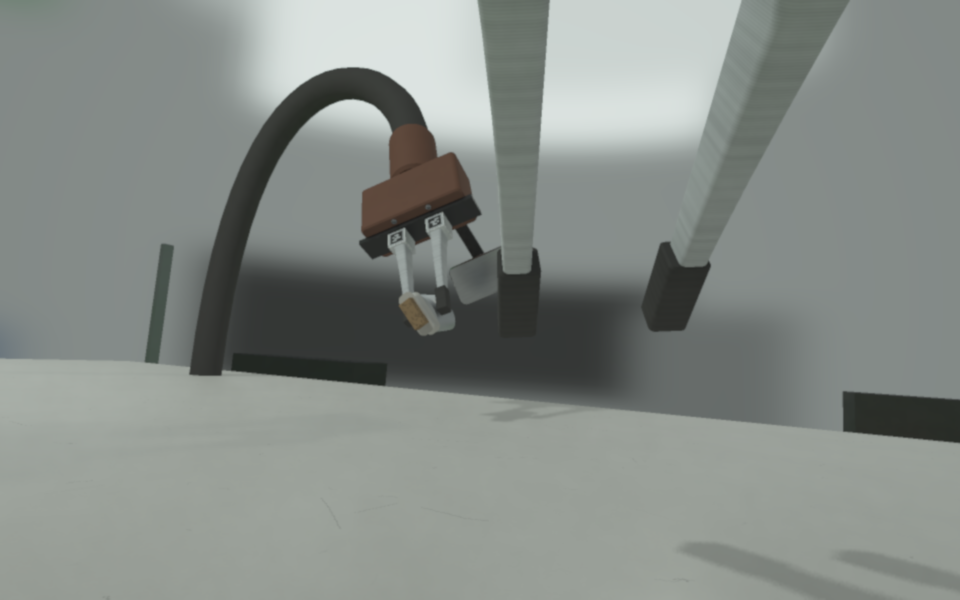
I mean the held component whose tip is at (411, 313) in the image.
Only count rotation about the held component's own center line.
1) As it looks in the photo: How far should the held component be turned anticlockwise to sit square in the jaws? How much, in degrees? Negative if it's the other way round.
-16
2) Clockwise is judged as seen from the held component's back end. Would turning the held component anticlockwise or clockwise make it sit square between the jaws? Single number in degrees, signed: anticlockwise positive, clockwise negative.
16
